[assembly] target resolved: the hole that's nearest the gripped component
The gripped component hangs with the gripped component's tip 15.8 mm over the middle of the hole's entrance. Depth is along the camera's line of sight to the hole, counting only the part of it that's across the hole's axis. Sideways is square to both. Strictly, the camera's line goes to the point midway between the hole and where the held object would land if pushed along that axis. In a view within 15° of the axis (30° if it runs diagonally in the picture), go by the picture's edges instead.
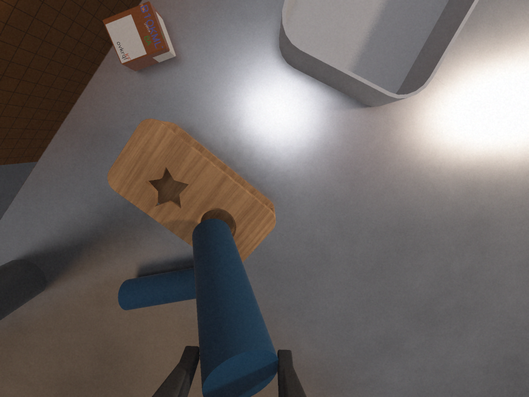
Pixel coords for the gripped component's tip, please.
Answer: (211, 235)
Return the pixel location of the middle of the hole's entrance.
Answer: (216, 226)
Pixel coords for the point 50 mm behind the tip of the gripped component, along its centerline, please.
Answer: (221, 277)
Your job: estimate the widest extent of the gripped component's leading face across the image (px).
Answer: 39 px
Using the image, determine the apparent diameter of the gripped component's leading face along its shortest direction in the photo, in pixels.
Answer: 32 px
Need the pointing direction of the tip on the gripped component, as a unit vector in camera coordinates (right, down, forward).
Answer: [-0.32, -0.38, 0.87]
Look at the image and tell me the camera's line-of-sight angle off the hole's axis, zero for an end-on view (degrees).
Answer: 26 degrees
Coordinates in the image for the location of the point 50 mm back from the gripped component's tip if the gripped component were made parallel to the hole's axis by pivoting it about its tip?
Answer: (191, 270)
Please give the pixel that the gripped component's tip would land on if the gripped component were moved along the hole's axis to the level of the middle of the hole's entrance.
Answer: (216, 227)
